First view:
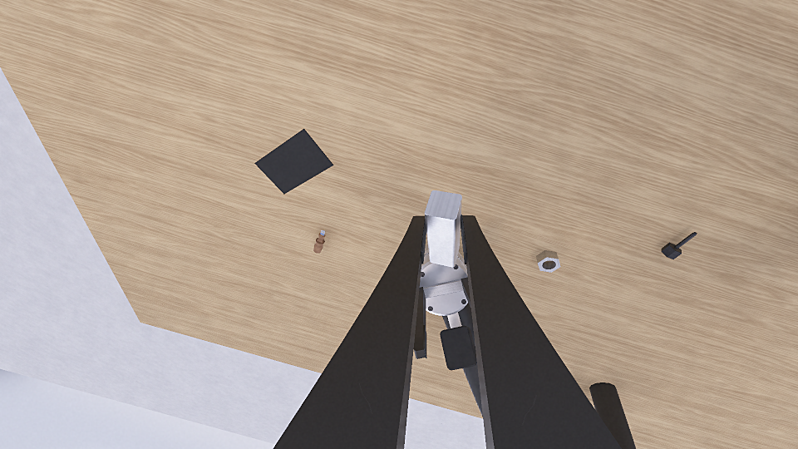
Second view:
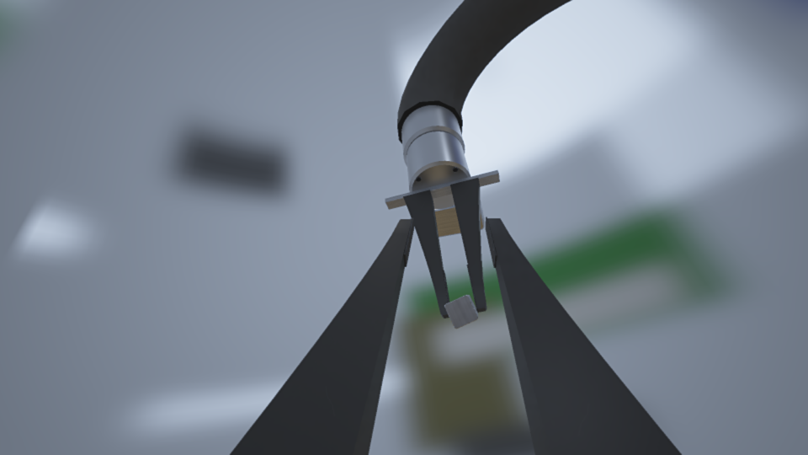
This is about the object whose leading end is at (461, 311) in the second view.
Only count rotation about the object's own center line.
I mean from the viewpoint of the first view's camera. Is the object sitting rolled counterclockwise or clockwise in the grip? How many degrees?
Clockwise, 13°
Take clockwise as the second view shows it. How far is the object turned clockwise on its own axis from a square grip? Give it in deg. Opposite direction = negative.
-13
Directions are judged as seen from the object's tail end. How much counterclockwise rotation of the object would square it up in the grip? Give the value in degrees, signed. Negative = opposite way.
+13
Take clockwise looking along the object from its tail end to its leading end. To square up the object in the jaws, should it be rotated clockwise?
No
